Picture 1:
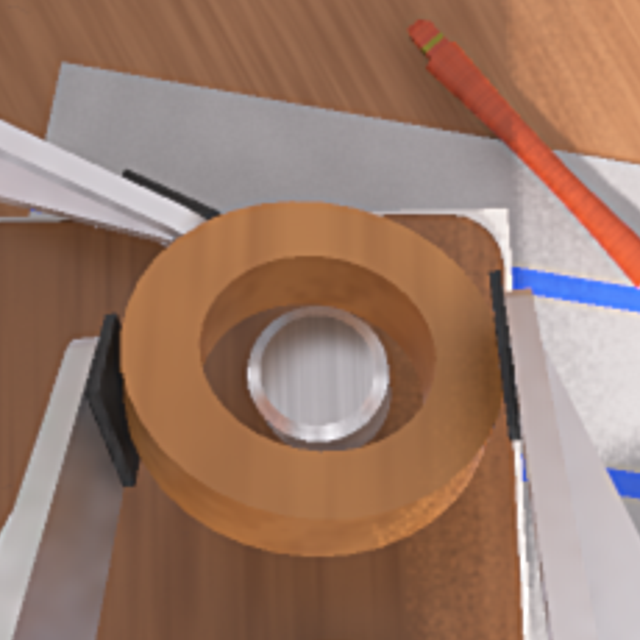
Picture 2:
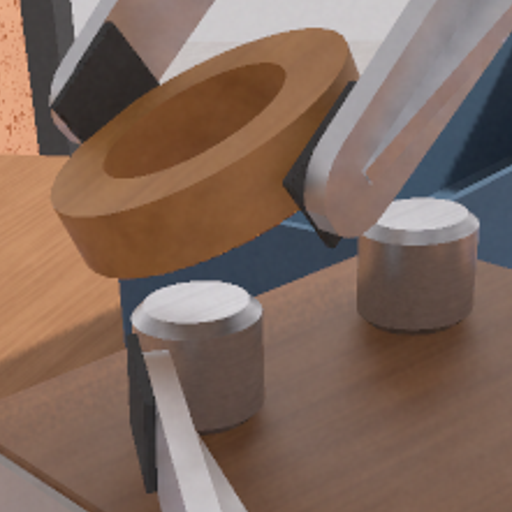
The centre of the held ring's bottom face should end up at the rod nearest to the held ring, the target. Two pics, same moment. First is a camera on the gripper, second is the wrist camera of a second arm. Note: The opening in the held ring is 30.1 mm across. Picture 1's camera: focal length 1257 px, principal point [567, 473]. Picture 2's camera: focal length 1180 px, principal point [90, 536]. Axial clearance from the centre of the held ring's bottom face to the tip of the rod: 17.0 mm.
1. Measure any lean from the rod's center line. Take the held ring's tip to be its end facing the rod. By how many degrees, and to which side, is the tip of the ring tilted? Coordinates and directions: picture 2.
22° to the right
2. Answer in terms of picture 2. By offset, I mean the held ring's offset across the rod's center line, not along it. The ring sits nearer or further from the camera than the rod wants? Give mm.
Further, 5 mm.
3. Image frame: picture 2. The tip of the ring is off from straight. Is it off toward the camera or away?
away
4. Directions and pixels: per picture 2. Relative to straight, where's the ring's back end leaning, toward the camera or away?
It's leaning toward the camera.
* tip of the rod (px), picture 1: [317, 370]
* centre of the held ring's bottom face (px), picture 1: [313, 394]
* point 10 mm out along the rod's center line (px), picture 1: [311, 355]
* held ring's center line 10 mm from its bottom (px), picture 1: [319, 354]
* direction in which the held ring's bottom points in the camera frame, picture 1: [-0.26, 0.47, 0.84]
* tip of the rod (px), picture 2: [195, 301]
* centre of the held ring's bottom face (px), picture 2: [222, 183]
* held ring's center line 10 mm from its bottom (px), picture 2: [195, 126]
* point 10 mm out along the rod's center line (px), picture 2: [192, 240]
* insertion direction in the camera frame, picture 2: [0.11, 0.83, 0.55]
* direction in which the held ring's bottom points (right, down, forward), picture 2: [0.47, 0.70, 0.53]
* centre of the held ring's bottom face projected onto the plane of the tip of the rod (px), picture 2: [227, 287]
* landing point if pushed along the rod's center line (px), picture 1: [323, 417]
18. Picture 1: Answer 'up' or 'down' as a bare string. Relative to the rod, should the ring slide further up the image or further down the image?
up
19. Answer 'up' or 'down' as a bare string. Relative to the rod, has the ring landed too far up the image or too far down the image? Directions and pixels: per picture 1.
down
